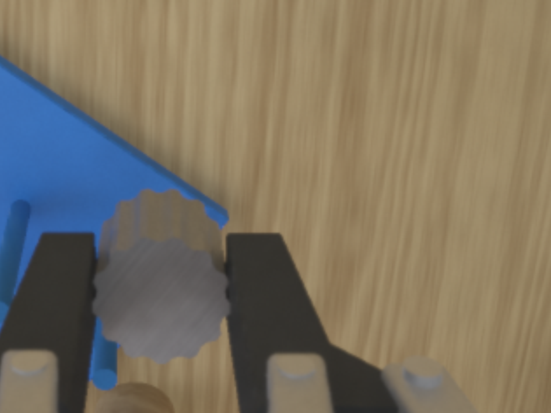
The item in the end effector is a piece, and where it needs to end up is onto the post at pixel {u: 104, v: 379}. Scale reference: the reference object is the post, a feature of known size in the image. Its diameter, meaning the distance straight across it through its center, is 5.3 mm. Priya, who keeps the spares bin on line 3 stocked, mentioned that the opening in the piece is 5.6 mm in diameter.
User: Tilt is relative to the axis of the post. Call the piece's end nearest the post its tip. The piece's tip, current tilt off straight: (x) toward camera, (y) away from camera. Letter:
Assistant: y
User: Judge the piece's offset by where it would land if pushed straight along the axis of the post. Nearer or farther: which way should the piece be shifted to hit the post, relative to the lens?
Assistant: Farther
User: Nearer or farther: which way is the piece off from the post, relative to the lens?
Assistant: Nearer
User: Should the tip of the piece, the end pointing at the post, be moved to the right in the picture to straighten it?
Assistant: No
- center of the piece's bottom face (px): (160, 245)
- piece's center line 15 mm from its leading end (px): (160, 284)
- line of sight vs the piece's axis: 26 degrees
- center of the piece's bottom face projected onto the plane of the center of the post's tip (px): (158, 220)
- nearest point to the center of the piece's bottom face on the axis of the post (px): (103, 411)
